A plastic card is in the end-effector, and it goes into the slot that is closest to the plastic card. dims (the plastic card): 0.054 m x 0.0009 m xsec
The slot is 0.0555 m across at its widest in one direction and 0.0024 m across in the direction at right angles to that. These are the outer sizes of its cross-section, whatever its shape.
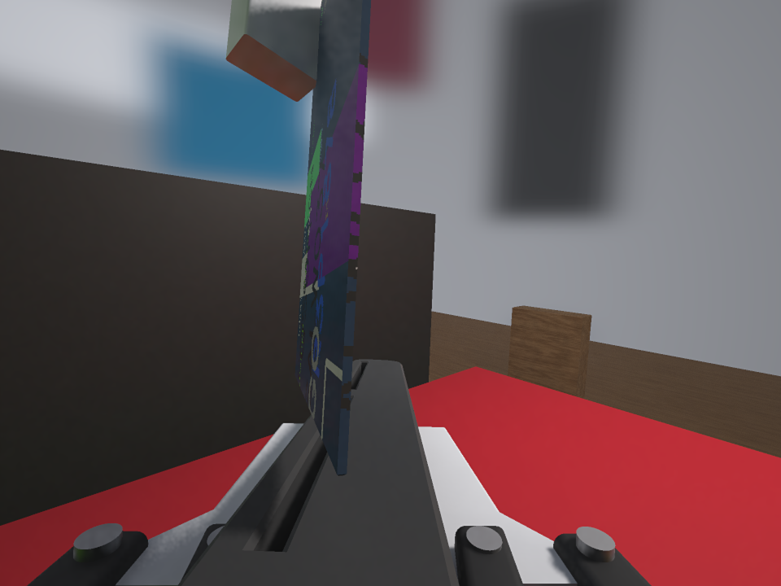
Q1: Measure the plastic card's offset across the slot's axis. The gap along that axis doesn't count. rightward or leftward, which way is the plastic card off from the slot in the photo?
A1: leftward
